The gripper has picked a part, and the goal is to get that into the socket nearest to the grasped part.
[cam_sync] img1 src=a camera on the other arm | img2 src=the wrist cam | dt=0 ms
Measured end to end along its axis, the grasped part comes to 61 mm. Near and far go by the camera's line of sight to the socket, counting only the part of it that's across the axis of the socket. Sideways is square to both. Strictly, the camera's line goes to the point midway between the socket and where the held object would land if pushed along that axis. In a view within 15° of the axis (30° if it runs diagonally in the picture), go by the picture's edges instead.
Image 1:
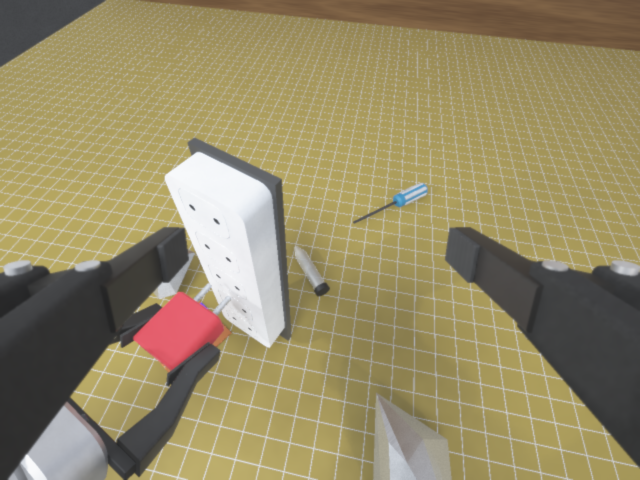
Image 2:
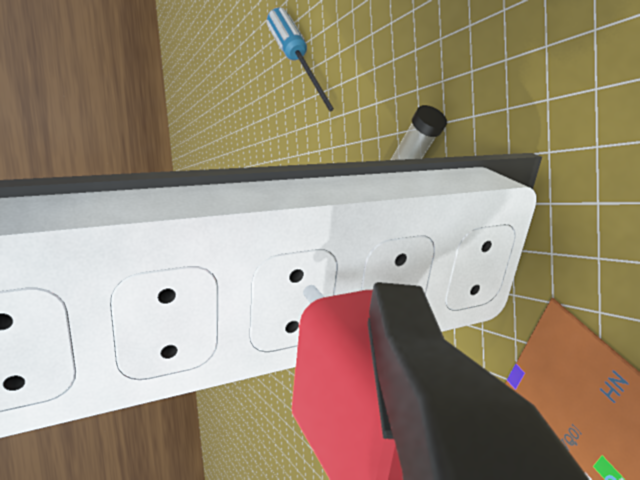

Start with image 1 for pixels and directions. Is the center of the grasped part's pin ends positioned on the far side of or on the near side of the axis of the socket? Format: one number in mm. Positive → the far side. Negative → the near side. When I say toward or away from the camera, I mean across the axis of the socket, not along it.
0
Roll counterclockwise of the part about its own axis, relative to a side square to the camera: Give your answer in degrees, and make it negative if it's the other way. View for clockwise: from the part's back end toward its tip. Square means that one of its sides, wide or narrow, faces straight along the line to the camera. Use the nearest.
28
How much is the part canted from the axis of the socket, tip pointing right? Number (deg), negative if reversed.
0
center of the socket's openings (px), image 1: x=227, y=282
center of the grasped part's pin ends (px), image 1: x=219, y=291
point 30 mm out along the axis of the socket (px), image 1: x=199, y=312
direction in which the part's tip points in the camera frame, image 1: [0.54, -0.66, 0.51]
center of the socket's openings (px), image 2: x=294, y=302
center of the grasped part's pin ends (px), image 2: x=306, y=317
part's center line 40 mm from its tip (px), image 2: x=375, y=408
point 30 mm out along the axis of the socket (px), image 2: x=338, y=360
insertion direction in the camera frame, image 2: [-0.44, -0.42, 0.79]
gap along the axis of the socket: 9 mm
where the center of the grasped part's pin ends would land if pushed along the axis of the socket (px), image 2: x=294, y=301
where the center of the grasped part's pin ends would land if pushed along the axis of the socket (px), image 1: x=227, y=282
